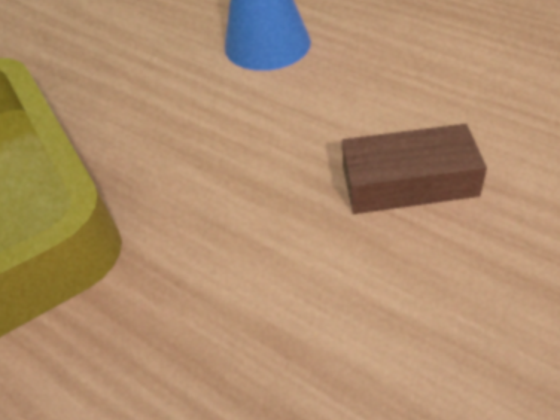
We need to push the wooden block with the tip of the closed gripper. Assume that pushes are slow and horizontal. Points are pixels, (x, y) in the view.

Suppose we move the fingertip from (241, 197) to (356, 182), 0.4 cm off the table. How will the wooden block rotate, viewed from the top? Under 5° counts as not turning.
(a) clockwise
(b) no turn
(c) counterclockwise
b
